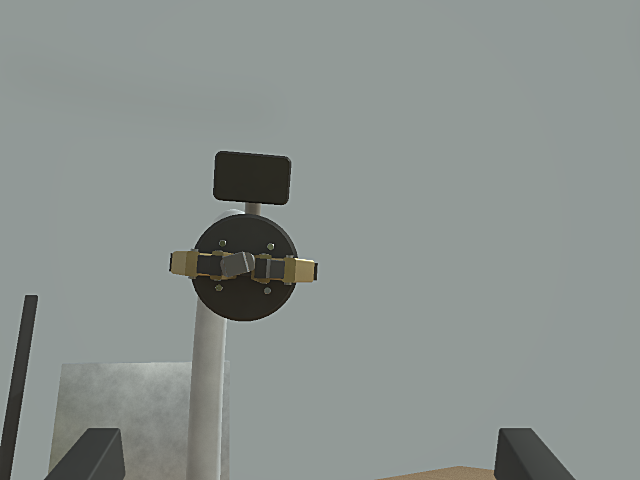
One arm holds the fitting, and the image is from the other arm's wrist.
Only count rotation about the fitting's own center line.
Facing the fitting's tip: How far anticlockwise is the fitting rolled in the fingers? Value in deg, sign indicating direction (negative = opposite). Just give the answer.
+19

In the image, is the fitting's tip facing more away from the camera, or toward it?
toward

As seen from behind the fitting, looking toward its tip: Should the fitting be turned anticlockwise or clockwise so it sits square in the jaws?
anticlockwise

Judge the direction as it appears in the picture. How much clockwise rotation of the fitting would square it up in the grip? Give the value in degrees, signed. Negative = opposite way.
+19

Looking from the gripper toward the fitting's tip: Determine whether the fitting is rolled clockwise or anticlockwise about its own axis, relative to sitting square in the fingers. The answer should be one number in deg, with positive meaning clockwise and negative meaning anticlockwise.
+19
